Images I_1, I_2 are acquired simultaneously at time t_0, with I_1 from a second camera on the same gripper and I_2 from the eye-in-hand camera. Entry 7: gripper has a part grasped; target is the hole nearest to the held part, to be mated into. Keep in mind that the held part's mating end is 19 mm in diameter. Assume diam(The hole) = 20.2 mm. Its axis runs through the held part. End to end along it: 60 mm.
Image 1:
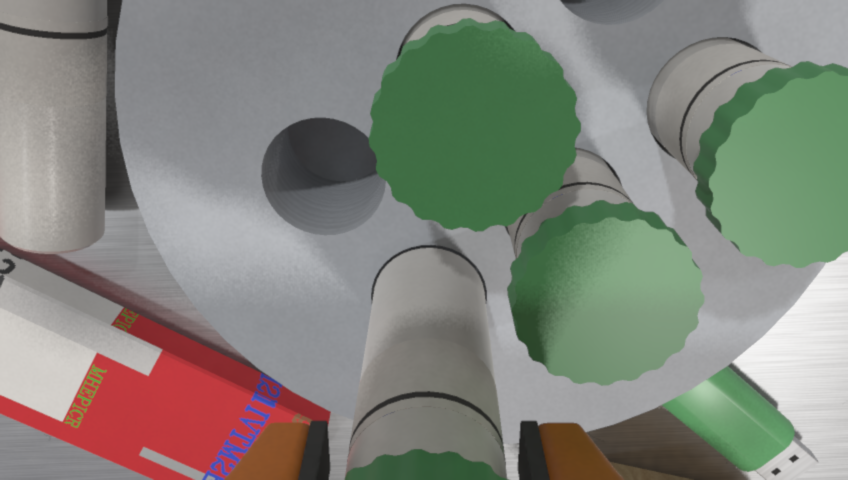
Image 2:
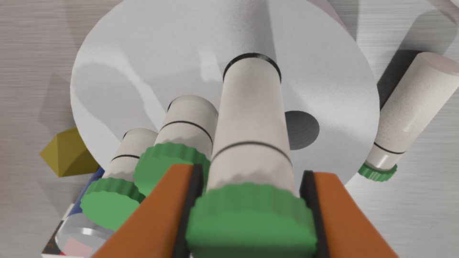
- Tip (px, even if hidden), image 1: (429, 295)
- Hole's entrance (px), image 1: (429, 297)
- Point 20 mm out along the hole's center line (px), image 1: (429, 361)
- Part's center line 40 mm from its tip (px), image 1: (426, 447)
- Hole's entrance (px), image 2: (251, 80)
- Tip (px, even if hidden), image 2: (251, 82)
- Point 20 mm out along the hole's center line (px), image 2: (250, 114)
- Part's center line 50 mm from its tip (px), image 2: (250, 202)
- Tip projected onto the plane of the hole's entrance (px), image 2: (251, 81)
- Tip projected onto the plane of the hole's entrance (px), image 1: (429, 294)
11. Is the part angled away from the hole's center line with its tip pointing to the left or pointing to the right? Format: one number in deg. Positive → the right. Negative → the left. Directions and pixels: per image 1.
+0.8
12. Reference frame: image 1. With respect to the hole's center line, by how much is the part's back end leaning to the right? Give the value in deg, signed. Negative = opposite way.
-0.8
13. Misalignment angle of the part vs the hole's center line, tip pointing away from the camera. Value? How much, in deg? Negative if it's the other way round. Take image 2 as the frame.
-0.1
